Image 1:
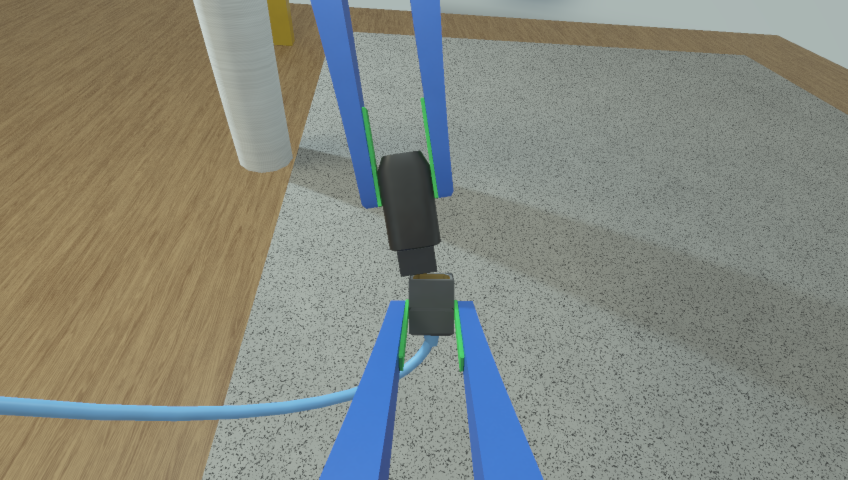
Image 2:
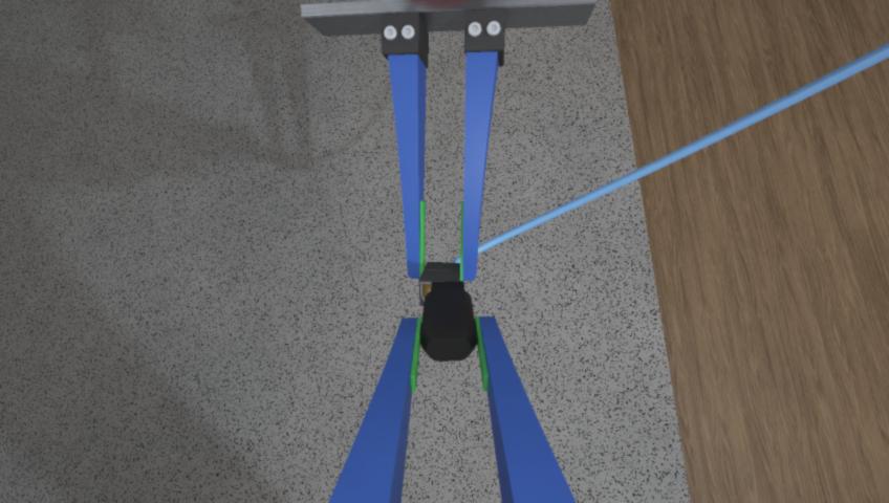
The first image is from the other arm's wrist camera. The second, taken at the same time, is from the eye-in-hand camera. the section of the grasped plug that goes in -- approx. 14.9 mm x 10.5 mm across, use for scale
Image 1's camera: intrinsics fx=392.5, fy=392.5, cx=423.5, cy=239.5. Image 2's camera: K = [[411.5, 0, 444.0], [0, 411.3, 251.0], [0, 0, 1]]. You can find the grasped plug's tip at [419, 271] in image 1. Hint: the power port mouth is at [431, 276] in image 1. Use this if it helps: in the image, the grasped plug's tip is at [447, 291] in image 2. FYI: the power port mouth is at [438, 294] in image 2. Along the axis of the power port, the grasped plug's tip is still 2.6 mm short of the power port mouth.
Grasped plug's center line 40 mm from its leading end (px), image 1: [404, 174]
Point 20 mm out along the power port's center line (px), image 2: [430, 316]
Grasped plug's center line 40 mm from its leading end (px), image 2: [448, 337]
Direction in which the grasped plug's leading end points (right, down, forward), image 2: [0.00, -0.34, 0.94]
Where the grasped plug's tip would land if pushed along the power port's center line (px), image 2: [448, 289]
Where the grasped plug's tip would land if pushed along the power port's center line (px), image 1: [419, 277]

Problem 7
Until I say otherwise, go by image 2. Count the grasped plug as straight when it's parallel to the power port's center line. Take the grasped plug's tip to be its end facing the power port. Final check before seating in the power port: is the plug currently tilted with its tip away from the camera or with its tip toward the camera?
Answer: It is tilted with its tip 5° away from the camera.

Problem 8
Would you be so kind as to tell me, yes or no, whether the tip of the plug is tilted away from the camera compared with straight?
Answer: Yes

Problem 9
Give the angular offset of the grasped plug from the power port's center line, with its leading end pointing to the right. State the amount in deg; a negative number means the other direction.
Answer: -7

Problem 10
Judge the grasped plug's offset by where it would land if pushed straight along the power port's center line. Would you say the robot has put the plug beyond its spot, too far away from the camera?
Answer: No

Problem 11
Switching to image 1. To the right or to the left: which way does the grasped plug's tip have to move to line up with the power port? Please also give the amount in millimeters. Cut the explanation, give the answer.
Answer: Right, 5.1 mm

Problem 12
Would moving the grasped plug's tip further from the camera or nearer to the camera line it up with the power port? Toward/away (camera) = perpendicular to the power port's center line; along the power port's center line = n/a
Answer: Further
